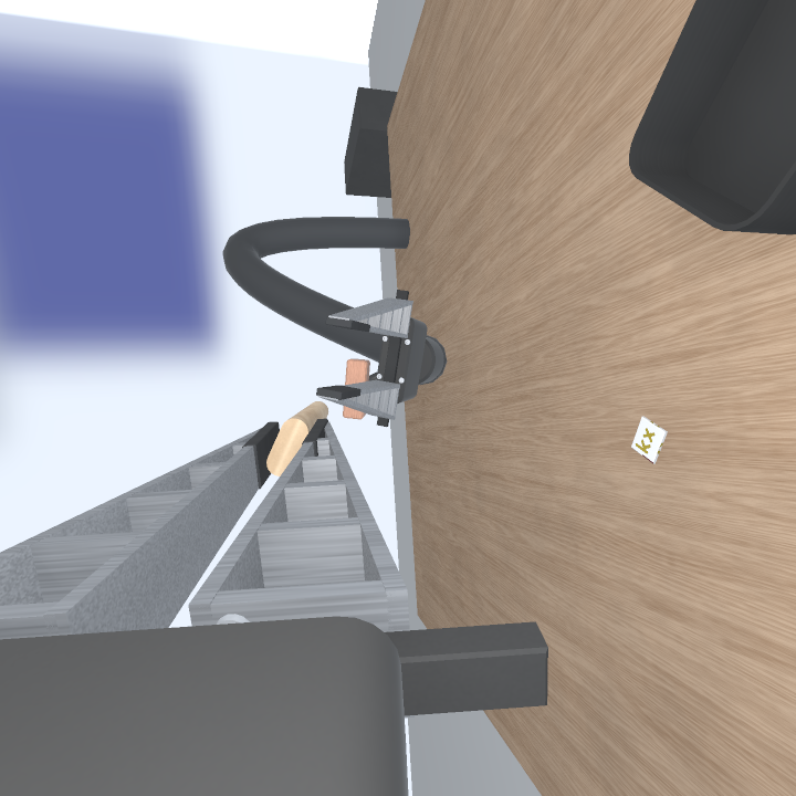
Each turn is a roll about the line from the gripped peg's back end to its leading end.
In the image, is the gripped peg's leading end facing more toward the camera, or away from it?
Away

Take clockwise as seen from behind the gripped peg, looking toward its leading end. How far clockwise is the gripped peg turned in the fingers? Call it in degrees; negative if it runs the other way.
28

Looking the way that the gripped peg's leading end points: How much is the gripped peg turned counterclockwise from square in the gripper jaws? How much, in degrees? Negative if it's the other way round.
-28
